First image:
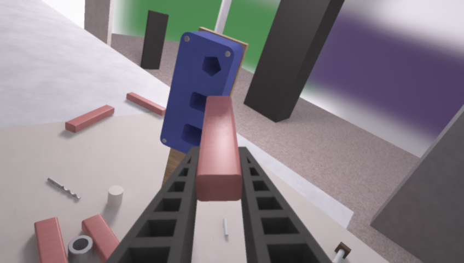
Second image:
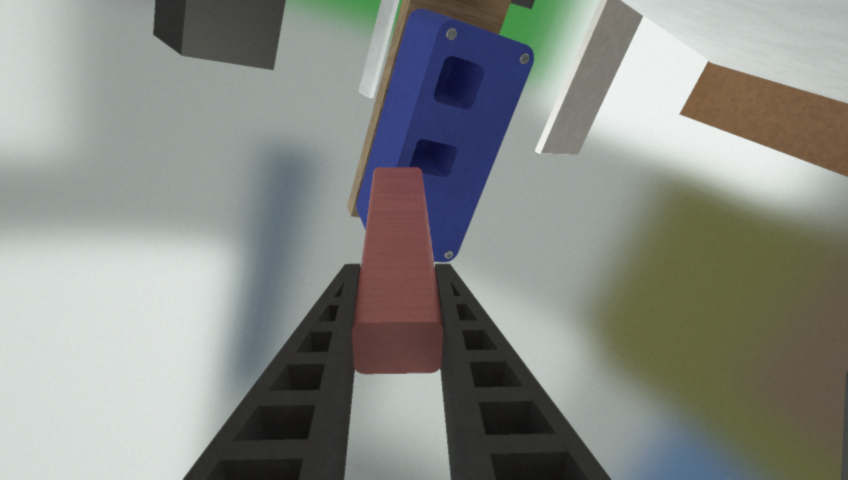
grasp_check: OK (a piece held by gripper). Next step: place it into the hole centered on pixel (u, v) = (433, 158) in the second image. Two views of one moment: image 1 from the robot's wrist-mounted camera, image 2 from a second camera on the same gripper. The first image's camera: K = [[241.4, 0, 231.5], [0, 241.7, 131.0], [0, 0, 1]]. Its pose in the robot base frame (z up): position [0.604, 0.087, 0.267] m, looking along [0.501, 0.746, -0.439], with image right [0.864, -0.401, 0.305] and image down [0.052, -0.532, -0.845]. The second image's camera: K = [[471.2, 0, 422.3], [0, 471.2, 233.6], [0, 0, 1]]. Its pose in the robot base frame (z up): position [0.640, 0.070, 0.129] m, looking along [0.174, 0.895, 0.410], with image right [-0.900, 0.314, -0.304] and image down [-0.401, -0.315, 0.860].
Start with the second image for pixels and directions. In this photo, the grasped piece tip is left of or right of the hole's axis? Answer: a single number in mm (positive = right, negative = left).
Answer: -21

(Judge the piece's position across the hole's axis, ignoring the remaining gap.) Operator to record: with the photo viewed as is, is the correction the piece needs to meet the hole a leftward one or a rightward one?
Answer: Rightward

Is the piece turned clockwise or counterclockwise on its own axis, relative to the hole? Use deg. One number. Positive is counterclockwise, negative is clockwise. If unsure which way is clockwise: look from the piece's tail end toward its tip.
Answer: 16

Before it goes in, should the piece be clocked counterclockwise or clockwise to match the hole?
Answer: clockwise

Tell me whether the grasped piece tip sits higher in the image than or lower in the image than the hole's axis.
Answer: lower

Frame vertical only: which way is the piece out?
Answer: Toward the bottom

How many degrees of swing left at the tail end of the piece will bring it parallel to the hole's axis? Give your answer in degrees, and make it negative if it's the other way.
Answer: -15

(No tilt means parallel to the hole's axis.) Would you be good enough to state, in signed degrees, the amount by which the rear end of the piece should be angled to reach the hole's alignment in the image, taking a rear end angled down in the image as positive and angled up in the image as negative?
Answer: +4°

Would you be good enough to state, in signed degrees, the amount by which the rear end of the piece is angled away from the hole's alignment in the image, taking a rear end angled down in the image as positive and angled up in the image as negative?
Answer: -4°
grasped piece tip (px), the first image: (219, 104)
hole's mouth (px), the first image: (201, 102)
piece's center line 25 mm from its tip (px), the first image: (219, 117)
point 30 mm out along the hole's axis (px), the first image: (188, 113)
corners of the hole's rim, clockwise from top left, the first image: (192, 90), (214, 99), (209, 114), (188, 106)
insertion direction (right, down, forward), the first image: [0.22, -0.39, 0.90]
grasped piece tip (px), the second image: (397, 184)
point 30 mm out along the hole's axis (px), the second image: (458, 186)
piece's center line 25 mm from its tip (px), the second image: (397, 209)
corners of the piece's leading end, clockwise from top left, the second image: (373, 167), (422, 167), (421, 201), (374, 201)
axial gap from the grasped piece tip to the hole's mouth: 14 mm
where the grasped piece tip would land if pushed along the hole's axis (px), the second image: (389, 171)
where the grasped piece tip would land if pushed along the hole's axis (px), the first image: (223, 100)

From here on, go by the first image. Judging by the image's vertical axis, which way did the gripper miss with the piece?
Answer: Up

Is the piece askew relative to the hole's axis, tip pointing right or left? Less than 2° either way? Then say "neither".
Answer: left
